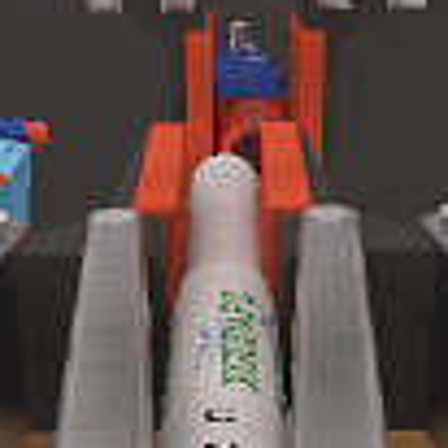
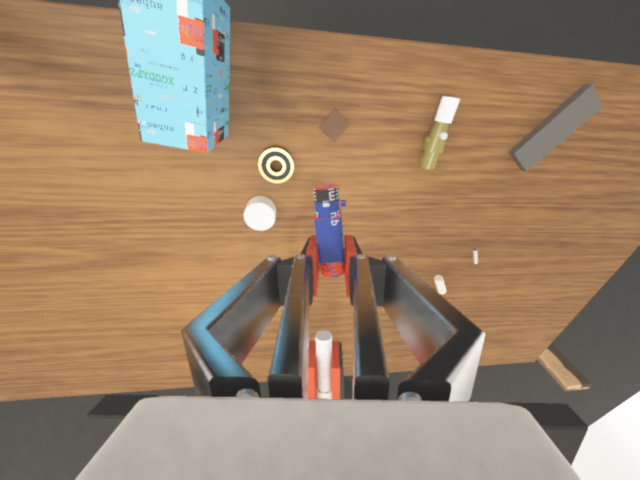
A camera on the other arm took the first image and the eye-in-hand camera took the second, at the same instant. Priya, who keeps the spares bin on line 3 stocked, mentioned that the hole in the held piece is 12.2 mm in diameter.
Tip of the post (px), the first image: (225, 185)
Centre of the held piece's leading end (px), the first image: (257, 156)
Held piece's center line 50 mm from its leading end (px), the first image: (238, 75)
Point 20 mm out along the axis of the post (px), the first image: (225, 149)
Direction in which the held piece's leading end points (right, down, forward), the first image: [0.03, 0.42, -0.91]
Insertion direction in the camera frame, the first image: [-0.05, 0.33, -0.94]
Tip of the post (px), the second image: (323, 335)
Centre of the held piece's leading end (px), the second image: (333, 271)
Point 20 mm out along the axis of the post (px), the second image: (323, 310)
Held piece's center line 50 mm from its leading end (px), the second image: (326, 197)
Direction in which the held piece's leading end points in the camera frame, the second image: [0.09, 0.90, 0.42]
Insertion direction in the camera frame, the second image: [0.02, 0.94, 0.33]
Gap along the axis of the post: 44 mm
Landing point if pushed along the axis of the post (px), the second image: (333, 326)
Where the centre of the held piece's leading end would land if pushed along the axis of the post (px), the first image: (264, 236)
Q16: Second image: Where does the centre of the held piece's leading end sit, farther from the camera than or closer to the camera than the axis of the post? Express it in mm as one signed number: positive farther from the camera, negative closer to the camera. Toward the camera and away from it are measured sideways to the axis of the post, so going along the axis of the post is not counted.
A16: 9
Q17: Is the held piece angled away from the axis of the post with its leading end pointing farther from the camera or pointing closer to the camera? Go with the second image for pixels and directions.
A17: Farther
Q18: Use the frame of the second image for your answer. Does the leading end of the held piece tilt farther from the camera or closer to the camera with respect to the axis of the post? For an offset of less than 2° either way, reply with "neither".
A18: Farther
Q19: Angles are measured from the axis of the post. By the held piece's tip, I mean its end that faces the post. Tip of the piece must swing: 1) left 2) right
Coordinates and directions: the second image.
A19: 1
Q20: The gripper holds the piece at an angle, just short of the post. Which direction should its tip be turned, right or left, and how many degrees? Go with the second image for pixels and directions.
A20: Left, 4 degrees
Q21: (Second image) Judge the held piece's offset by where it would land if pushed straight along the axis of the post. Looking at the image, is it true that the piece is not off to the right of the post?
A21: No
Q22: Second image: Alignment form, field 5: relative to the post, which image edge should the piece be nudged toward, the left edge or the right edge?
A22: Left edge
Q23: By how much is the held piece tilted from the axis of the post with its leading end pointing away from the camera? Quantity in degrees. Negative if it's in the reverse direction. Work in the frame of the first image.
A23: 6
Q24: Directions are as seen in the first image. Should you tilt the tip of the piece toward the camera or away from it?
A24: toward
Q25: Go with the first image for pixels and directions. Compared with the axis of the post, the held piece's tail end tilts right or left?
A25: Left
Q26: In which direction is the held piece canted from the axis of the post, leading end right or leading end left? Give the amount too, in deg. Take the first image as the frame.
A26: Right, 4°
